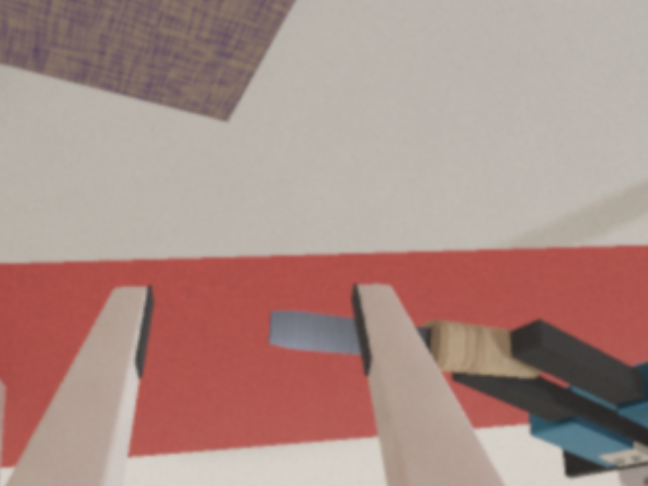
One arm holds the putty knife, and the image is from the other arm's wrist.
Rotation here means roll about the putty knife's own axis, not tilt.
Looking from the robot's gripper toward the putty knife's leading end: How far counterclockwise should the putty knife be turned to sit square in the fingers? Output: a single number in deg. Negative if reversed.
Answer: -19
